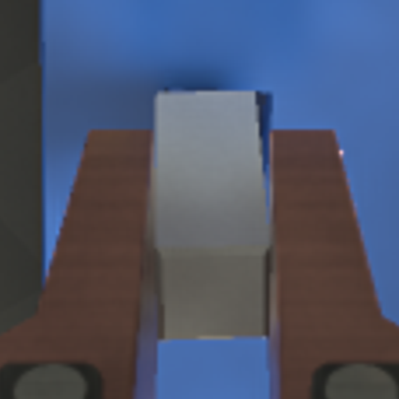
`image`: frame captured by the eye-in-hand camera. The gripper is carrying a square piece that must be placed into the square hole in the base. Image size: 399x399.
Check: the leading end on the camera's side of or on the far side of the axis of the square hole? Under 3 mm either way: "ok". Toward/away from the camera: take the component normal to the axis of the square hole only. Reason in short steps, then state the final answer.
Leading end at (206, 130), square hole at (217, 135)
Gap along the axis ≈ 2.2 mm
Pushed straight in, it lands at (206, 117)
Its miss has a component of 17.3 px towards the camera
Scale that way ≈ 8.42 px/mm
Offset = 17.3 / 8.42 = 2.1 mm
=> ok
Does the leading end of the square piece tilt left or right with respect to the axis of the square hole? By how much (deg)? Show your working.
Leading end at (206, 130)
20 mm back along its center line: (211, 257)
If it were straight, that would be at (202, 266)
The difference has a component of 9.0 px right
At about 11.67 px/mm, that's 9.0 / 11.67 = 0.8 mm
Its tail end leans asin(0.8 / 20) = 2° that way, so its leading end points left
=> 2° left
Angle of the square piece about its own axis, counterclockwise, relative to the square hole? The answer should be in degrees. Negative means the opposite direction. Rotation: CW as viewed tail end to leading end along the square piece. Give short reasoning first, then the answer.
Across its leading end, its midline runs from (163, 131) to (248, 129)
Matched to the square hole, that would run from (163, 129) to (248, 131)
So it's rolled about 3° counterclockwise
=> 3
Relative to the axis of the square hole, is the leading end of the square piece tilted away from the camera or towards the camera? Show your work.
If it were straight, the square piece would be seen about 35° from end-on
It's seen about 32° from end-on
Its tail end leans 35 - 32 = 3° towards the camera, so its leading end points away from the camera
=> away
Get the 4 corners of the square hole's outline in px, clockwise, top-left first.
(169, 92), (268, 95), (263, 176), (166, 173)
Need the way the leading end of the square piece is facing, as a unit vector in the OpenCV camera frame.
[-0.04, -0.38, 0.92]
